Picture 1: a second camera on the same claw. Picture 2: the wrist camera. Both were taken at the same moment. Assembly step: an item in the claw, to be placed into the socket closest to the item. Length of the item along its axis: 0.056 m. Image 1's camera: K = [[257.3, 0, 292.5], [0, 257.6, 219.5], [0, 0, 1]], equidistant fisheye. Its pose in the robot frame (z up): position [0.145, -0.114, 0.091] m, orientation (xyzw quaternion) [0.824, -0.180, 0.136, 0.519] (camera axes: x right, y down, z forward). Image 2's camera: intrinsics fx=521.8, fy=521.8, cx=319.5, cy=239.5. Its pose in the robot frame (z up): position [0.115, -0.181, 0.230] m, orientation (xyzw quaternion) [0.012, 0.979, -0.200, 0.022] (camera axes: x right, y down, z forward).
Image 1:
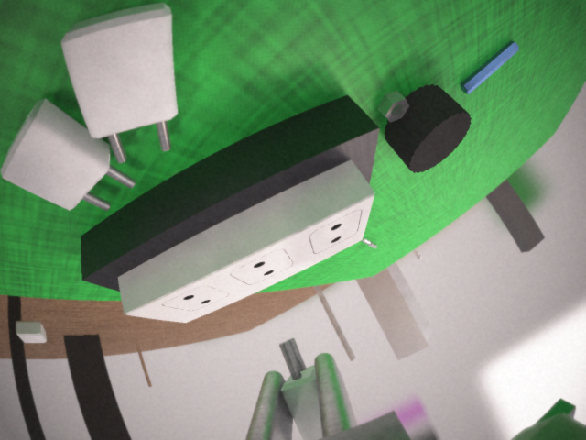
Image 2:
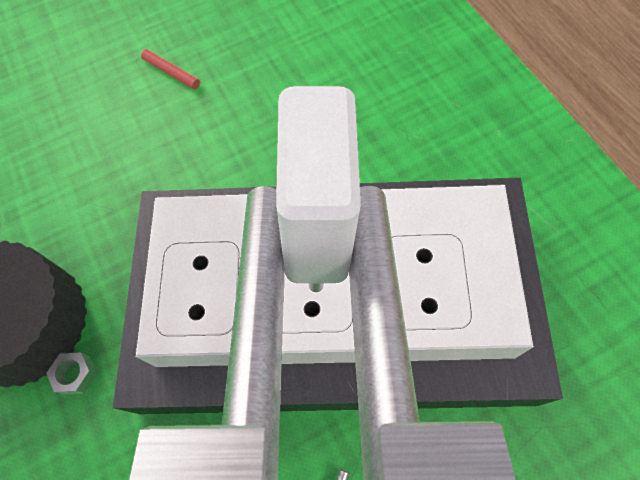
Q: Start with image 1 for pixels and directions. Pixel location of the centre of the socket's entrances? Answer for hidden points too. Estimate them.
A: [264, 269]

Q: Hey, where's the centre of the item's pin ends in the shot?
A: [286, 340]

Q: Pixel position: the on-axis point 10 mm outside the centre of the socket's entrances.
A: [271, 286]

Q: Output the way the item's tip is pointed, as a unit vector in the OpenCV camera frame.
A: [-0.36, -0.84, 0.40]

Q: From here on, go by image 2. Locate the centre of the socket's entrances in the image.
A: [311, 283]

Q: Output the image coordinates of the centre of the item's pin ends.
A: [315, 255]

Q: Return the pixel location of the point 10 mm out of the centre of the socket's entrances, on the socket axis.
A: [310, 274]

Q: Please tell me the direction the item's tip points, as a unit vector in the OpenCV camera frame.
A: [-0.01, 0.42, 0.91]

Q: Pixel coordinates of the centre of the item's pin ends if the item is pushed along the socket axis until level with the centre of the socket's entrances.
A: [321, 294]

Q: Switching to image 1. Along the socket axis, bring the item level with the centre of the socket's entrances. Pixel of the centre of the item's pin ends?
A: [256, 270]

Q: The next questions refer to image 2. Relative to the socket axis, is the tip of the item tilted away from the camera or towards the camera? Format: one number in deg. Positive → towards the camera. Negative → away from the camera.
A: 1

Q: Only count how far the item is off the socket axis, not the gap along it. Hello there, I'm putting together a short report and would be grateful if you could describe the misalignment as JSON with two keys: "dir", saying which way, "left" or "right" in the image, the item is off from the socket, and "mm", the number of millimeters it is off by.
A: {"dir": "right", "mm": 2.8}

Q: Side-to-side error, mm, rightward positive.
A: 2.8 mm

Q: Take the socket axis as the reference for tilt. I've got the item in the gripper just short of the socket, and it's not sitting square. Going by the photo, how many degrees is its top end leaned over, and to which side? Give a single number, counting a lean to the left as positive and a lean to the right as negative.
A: -4°

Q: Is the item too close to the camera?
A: Yes.
